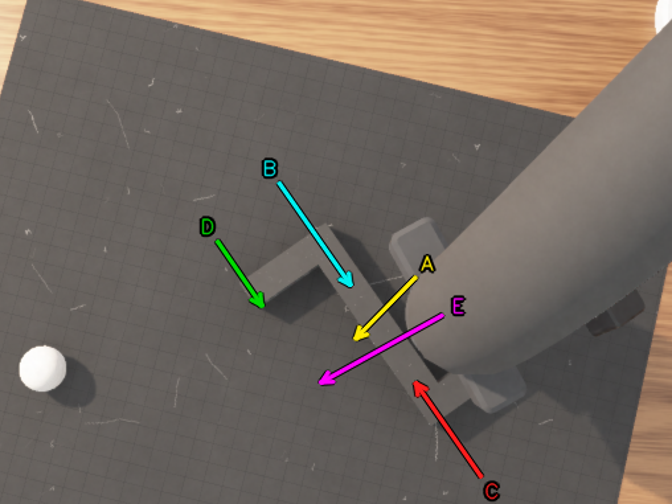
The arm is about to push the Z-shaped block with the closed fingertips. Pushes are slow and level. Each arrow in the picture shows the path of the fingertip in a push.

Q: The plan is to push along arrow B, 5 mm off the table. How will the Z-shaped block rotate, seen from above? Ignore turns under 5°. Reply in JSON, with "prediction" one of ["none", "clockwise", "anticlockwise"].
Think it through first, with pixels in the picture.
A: The push goes from (279, 183) to (350, 285).
In the picture, it goes mostly down.
The center of mass is at (377, 323).
The push's line passes through the center of mass.
Pushing down, through the center of mass, slides it with almost no turn.
Answer: {"prediction": "none"}
